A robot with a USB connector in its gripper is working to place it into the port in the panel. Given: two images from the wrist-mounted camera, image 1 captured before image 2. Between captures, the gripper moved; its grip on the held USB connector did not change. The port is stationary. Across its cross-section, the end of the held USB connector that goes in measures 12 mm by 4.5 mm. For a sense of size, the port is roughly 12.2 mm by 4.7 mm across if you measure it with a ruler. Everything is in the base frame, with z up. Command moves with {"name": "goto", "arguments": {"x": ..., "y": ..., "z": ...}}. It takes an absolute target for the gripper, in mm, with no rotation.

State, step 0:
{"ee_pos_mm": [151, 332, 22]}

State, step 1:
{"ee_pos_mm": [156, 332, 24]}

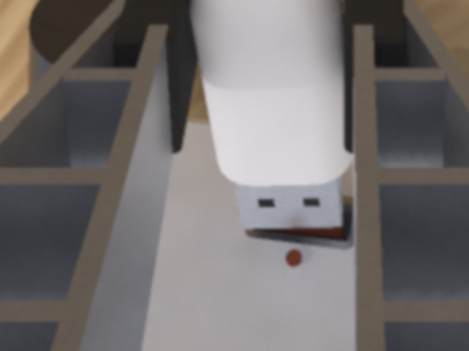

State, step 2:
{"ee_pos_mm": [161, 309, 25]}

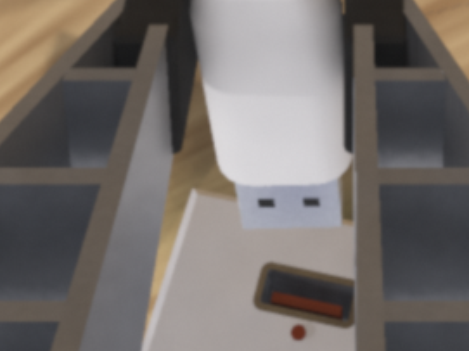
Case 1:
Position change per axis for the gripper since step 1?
[5, -23, 1]
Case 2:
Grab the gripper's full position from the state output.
[161, 309, 25]
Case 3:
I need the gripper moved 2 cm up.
{"name": "goto", "arguments": {"x": 161, "y": 309, "z": 45}}
